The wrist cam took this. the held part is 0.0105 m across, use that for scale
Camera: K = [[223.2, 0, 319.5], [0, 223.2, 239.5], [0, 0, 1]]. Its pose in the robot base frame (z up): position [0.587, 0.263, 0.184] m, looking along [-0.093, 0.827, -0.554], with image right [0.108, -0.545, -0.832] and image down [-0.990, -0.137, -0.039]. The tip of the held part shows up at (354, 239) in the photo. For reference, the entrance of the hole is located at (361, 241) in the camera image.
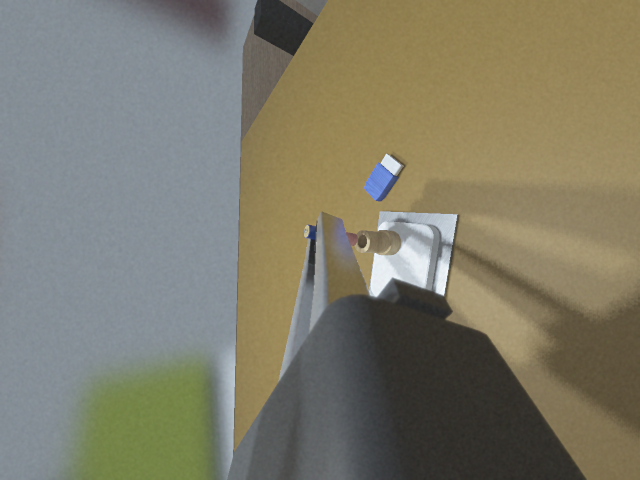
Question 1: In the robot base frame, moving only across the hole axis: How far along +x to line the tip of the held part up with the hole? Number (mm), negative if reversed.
-0.7
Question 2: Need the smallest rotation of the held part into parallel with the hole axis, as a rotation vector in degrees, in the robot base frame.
[7, -5, 0]
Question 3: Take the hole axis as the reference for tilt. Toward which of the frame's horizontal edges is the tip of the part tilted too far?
Toward the bottom edge
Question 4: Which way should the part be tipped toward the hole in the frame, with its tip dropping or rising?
rising
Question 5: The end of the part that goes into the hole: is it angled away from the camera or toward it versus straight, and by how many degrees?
Toward the camera, 7°
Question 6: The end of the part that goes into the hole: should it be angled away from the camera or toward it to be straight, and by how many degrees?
Away from the camera, 7°
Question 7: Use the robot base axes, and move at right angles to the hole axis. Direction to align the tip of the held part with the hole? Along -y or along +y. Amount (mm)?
3.9 mm -y
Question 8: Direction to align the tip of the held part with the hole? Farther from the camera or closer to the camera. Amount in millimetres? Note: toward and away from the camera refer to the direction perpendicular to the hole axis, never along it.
3.8 mm closer
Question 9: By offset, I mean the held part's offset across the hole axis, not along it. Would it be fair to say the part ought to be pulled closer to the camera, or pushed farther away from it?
pulled
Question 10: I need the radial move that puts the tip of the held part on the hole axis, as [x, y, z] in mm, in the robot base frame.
[-0.7, -3.9, 0.0]
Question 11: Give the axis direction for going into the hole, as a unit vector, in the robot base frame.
[0.00, 0.00, -1.00]
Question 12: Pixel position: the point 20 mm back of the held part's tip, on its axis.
(333, 236)
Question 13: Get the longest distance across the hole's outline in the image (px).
13
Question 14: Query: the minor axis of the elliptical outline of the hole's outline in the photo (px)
9
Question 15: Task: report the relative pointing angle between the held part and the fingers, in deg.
71
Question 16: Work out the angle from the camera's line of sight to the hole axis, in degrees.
46
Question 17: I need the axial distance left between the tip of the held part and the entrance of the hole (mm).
5.3
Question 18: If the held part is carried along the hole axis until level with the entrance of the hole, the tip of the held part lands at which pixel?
(358, 240)
